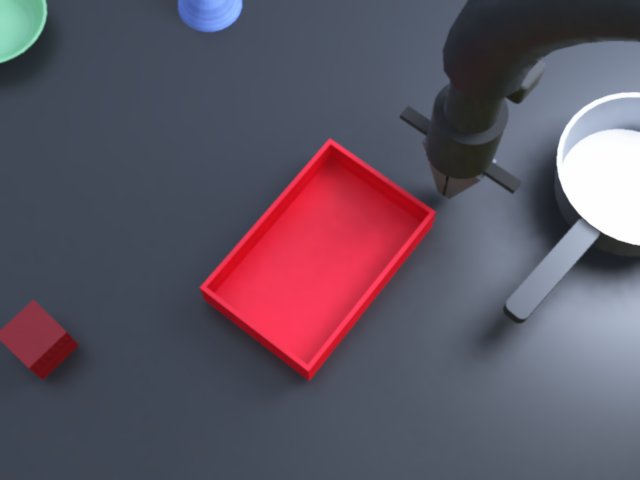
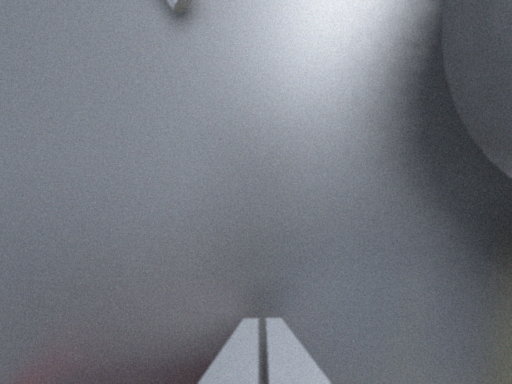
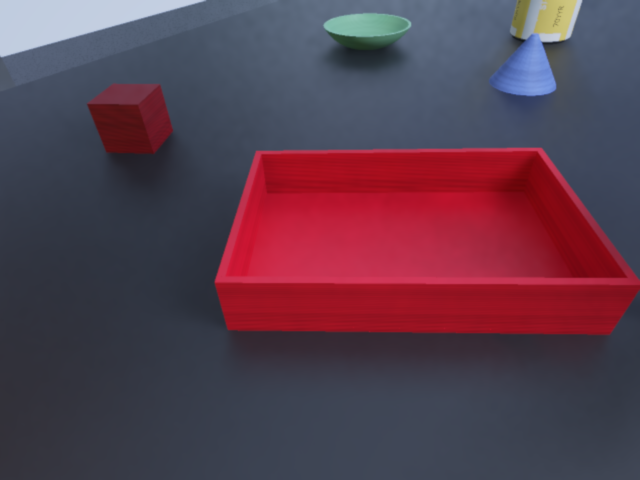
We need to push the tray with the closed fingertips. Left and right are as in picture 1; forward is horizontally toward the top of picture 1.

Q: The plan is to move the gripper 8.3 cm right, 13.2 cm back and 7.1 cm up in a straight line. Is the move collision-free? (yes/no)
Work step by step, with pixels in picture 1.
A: Path of the gripper's tip: [447, 190] to [569, 301]
Height above the table: 1.1 cm to 8.2 cm
Nothing is in the way.
Answer: yes
